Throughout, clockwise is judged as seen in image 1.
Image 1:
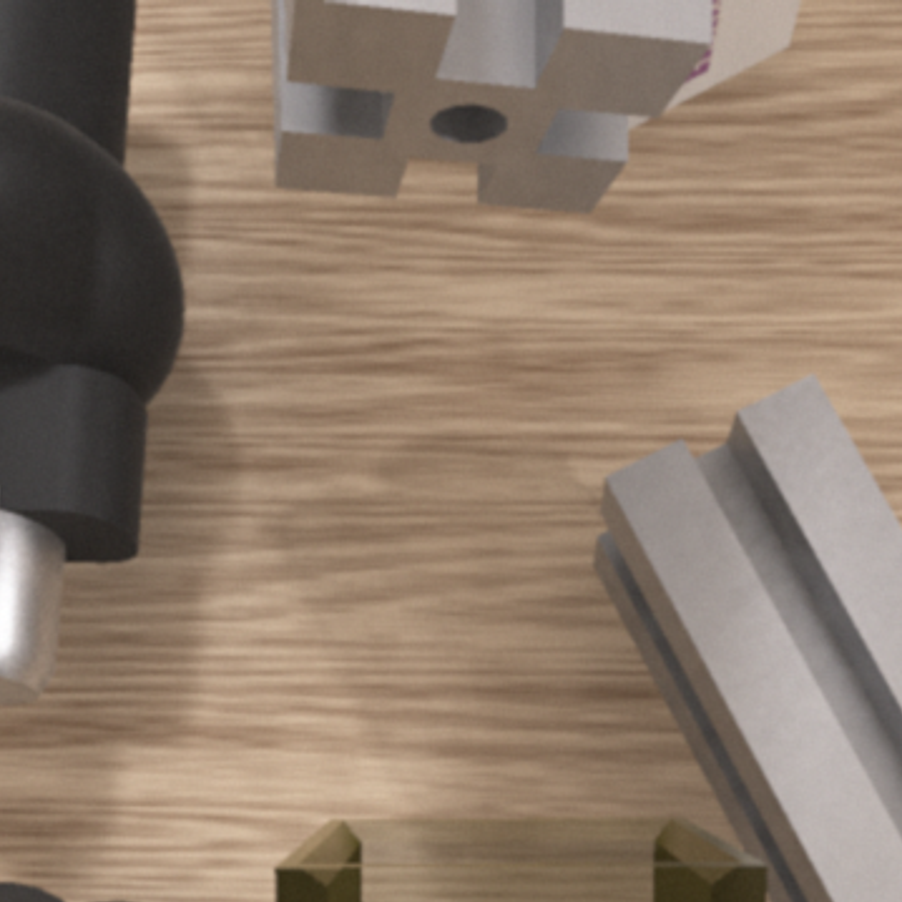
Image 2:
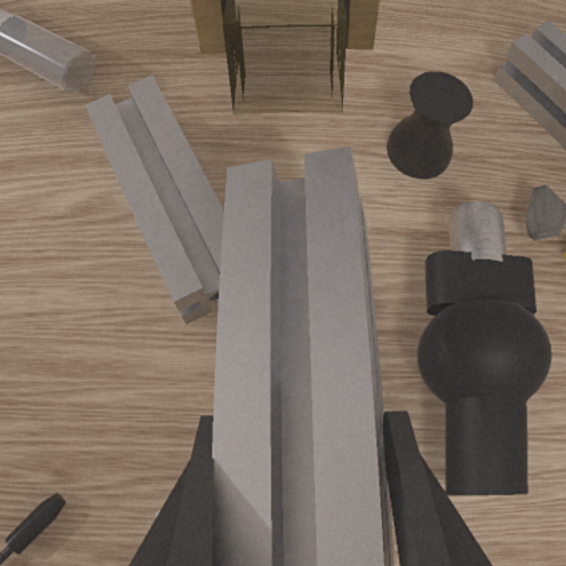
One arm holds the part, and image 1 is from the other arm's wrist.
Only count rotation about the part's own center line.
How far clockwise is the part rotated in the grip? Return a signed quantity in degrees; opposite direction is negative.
11.4
